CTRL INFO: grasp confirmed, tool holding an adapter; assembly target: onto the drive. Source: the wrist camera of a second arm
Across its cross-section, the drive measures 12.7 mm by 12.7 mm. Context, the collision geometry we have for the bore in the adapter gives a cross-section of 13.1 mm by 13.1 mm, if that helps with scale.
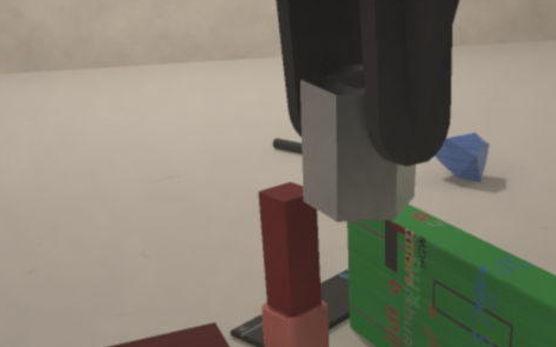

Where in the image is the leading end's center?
(359, 199)
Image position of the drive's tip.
(287, 191)
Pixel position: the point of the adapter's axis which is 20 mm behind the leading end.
(360, 131)
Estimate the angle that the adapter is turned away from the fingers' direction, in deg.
10.0
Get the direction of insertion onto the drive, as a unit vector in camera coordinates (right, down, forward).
[0.00, 0.91, 0.41]
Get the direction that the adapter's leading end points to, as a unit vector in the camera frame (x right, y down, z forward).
[-0.04, 0.87, 0.49]
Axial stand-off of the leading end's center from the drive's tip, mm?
1.5 mm
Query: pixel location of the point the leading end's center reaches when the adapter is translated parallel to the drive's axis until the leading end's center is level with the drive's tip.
(359, 204)
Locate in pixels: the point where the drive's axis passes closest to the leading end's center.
(287, 186)
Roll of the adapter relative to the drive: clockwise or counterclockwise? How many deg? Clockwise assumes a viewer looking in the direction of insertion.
6.6° clockwise
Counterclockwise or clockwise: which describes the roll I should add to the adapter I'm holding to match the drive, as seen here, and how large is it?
Counterclockwise, 6.6°.
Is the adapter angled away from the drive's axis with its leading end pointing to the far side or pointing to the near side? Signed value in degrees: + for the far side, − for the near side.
+5.0
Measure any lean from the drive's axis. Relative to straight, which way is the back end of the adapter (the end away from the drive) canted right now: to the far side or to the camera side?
Camera side
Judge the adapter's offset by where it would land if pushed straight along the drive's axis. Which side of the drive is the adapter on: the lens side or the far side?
the lens side
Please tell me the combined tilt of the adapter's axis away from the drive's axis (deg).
5.3
